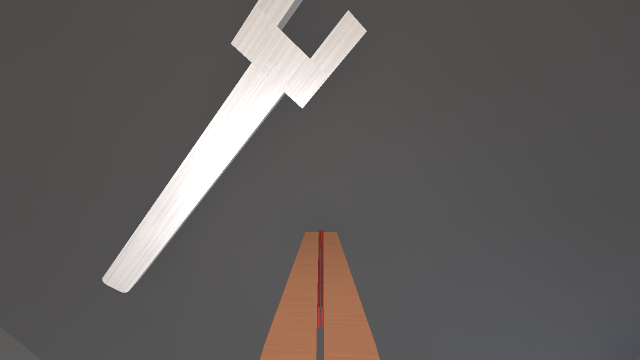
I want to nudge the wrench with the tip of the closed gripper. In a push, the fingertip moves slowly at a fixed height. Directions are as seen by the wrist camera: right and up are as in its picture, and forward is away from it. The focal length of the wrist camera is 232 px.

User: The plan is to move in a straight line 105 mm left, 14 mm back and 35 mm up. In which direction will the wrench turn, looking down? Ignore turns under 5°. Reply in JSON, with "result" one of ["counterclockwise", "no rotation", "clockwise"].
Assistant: {"result": "clockwise"}
